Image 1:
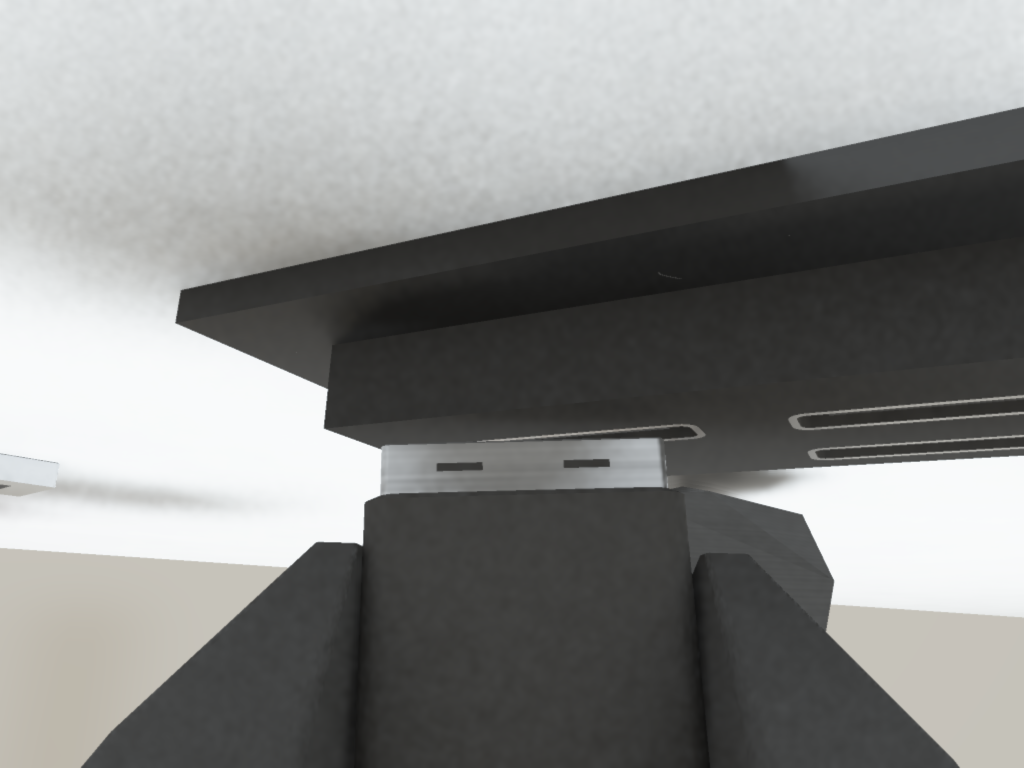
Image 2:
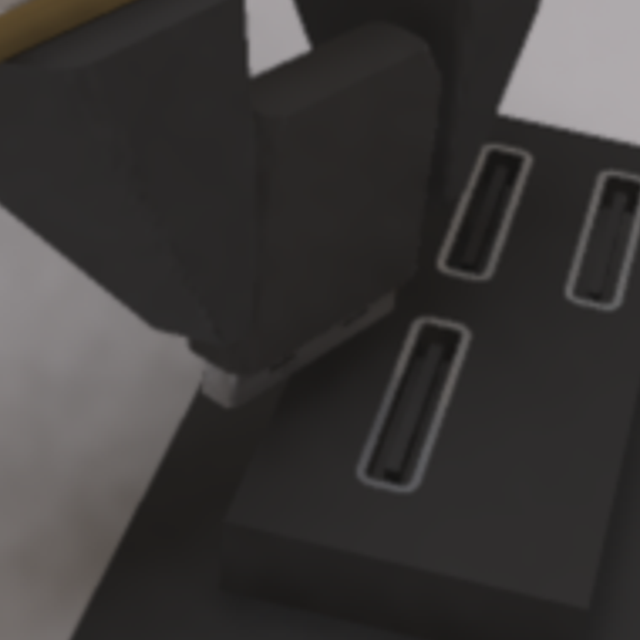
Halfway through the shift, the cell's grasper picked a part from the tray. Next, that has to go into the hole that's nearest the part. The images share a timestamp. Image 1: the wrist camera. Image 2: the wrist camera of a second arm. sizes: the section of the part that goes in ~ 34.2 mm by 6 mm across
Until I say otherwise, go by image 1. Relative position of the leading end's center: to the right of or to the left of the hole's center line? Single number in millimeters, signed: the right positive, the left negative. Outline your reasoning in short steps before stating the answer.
Leading end at x=522, y=446, hole at x=573, y=440
Gap along the axis ≈ 4.5 mm
Pushed straight in, it lands at x=523, y=410
Its miss has a component of 50.7 px to the left
Scale that way ≈ 7.47 px/mm
Offset = 50.7 / 7.47 = 6.8 mm
Answer: -6.8
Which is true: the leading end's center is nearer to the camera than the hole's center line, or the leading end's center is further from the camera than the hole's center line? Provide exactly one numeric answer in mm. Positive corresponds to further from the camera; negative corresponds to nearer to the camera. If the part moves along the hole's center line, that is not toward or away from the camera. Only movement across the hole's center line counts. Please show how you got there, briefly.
Image 1: leading end at x=522, y=446, hole at x=573, y=440
Image 2: leading end at x=301, y=348, hole at x=416, y=400
Let g be the gap along the axis, d the offset away from image 1's camera, and s the offset to the right in image 1
s ≈ -6.8 mm
In image 1 it looks 0.8 mm out along the axis: 0.97 g + 0.23 d + 0.01 s = 0.8
In image 2 it looks -16.5 mm across the axis (right is positive): 0.85 d + 0.53 s = -16.5
Solving: g = 4.5 mm, d = -15.2 mm
Answer: -15.2
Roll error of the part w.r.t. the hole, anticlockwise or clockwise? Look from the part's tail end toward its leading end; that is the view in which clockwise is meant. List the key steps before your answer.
Across its leading end, its midline runs from x=383, y=449 to x=661, y=442
Matched to the hole, that would run from x=405, y=463 to x=657, y=426
So it's rolled about 25° clockwise
Answer: clockwise
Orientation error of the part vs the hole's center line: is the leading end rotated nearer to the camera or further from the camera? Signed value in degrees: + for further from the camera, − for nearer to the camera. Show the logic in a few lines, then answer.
If it were straight, the part would be seen about 77° from end-on
It's seen about 75° from end-on
Its tail end leans 77 - 75 = 2° nearer to the camera, so its leading end points further from the camera
Answer: 2
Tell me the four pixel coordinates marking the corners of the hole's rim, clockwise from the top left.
x=457, y=444, x=688, y=425, x=700, y=436, x=478, y=453
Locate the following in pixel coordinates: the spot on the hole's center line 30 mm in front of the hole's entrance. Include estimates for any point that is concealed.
x=571, y=662
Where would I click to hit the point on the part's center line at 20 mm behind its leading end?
x=527, y=614
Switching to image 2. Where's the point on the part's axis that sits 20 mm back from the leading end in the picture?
x=313, y=225
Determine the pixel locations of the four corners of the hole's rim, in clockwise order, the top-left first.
x=422, y=320, x=465, y=330, x=409, y=488, x=361, y=477
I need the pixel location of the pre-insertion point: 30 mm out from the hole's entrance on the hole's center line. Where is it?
x=440, y=223
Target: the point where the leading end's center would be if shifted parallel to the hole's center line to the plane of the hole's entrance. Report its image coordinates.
x=298, y=373
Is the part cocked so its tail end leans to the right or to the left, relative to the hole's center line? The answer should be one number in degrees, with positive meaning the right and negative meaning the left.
1
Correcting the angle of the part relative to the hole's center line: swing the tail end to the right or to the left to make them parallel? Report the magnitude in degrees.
1° left
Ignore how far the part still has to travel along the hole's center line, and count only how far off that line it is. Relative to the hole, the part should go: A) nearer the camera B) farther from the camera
A
